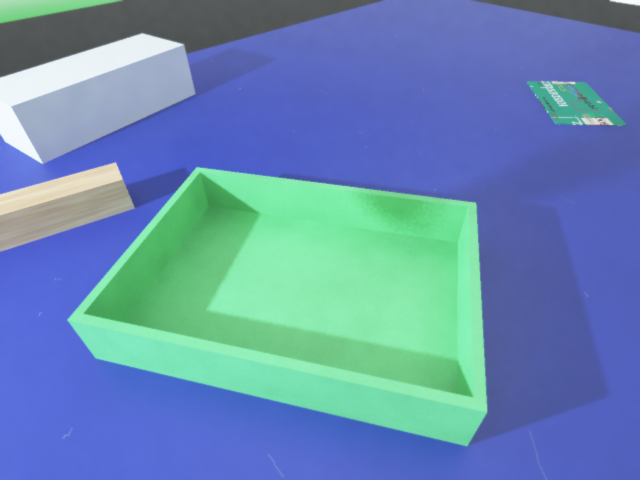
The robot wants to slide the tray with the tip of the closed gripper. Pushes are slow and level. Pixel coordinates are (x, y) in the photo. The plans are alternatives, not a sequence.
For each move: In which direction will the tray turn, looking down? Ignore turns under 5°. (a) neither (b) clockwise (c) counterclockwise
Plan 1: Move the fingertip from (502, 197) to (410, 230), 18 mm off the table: b
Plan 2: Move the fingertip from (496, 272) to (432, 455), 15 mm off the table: b
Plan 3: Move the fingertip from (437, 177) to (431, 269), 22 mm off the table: b
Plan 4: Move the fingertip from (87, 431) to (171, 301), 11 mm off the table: b
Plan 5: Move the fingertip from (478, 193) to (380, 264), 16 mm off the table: b
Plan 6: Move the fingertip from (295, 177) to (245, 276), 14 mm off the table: c
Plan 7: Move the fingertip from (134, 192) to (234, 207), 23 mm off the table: b
